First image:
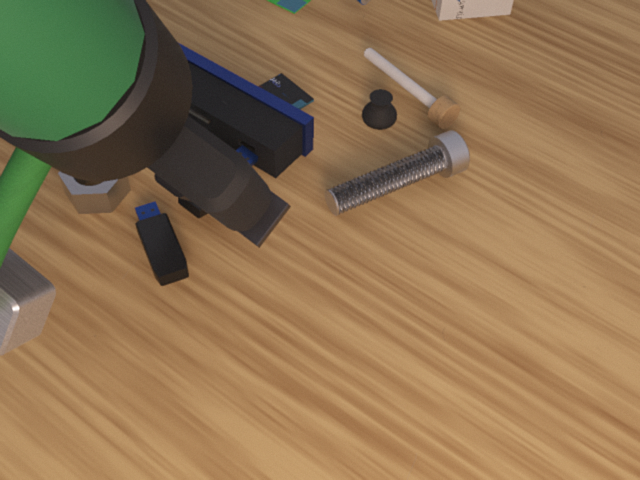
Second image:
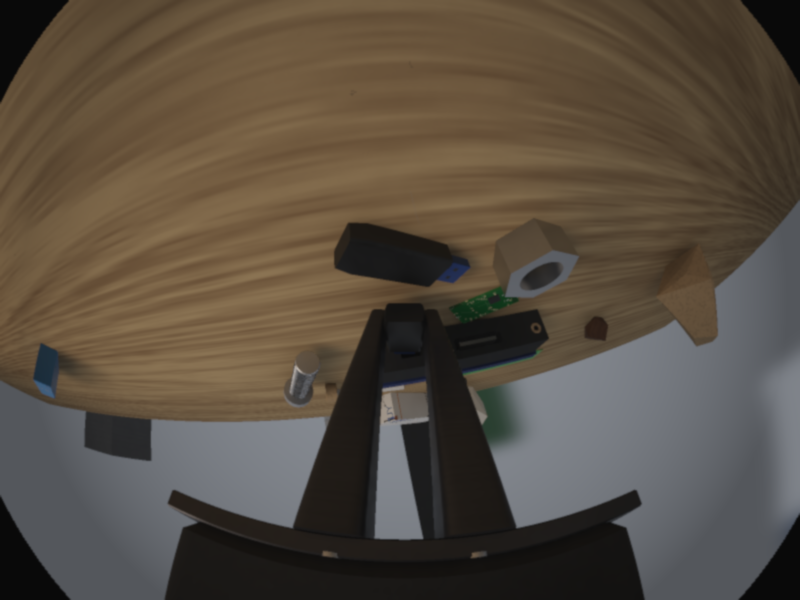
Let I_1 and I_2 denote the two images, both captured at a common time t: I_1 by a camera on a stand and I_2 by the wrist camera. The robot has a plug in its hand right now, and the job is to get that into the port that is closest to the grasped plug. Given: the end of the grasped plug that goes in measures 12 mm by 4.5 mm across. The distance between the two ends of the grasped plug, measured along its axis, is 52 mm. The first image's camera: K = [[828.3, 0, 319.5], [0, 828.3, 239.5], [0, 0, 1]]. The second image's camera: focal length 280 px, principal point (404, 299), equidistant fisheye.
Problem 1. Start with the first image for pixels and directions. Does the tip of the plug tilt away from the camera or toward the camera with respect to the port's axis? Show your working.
If it were straight, the plug would be seen about 60° from end-on
It's seen about 58° from end-on
Its tail end leans 60 - 58 = 2° toward the camera, so its tip points away from the camera
So: Away
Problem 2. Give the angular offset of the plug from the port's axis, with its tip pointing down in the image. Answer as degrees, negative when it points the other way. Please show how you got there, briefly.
Tip at (250, 153)
50 mm back along its center line: (191, 205)
If it were straight, that would be at (190, 206)
The difference has a component of 0.3 px up in the image
At about 1.87 px/mm, that's 0.3 / 1.87 = 0.2 mm
Its tail end leans asin(0.2 / 50) = 0° that way
So: 0
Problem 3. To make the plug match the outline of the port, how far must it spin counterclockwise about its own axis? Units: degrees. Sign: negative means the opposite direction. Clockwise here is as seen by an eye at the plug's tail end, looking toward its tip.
10
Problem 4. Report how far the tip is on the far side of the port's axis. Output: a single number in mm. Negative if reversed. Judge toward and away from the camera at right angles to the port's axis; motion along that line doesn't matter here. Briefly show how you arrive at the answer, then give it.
The first image: tip at (250, 153), port at (246, 146)
The second image: tip at (404, 350), port at (411, 353)
Let g be the gap along the axis, d the offset away from the first image's camera, and s the offset downward in the first image
s ≈ 4.2 mm
In the first image it looks 1.1 mm out along the axis: 0.86 g + 0.5 d = 1.1
In the second image it looks 1.1 mm out along the axis: 0.33 g + 0.9 d + 0.27 s = 1.1
Solving: g = 1.7 mm, d = -0.6 mm
So: -0.6
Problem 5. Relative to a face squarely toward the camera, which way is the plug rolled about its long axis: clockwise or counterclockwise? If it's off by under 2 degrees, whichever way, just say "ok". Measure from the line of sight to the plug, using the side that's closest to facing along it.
Counterclockwise
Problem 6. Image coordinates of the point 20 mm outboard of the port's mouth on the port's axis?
(223, 166)
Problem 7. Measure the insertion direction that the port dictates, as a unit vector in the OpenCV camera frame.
[0.61, -0.63, 0.49]
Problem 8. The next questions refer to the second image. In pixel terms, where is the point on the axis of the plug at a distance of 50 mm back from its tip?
(404, 314)
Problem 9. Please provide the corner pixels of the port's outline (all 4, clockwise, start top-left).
(400, 350), (421, 347), (422, 355), (401, 358)
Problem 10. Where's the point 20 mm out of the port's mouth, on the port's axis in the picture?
(412, 340)
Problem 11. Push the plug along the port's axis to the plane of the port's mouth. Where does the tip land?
(404, 351)
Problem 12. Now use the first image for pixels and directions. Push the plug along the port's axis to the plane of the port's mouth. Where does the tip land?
(251, 151)
